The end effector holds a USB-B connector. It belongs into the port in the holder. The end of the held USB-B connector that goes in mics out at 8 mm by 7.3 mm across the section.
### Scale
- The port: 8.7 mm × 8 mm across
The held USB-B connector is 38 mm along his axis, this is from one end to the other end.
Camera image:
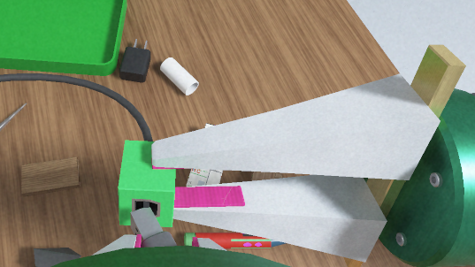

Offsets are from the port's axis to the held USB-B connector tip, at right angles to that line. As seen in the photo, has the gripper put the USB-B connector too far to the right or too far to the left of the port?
It has put it too far to the left.
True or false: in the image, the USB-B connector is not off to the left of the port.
False
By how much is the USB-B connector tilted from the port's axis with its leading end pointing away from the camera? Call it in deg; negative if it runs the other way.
0
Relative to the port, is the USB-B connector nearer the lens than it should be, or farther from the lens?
Nearer
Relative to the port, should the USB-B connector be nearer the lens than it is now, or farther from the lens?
Farther
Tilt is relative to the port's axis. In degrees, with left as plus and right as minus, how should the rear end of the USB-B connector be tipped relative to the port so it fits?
+27°
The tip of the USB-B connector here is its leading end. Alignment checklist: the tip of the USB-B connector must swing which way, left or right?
right
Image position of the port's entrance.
[146, 209]
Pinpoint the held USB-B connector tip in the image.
[140, 215]
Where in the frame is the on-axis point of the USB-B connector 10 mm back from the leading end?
[152, 239]
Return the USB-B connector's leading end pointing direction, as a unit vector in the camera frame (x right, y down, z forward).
[-0.44, -0.57, 0.70]
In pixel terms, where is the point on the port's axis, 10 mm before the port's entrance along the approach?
[144, 233]
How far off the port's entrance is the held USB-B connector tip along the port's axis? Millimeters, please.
6.1 mm
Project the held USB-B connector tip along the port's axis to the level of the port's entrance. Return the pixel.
[141, 201]
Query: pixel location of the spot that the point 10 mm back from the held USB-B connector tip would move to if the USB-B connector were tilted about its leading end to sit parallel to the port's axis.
[137, 241]
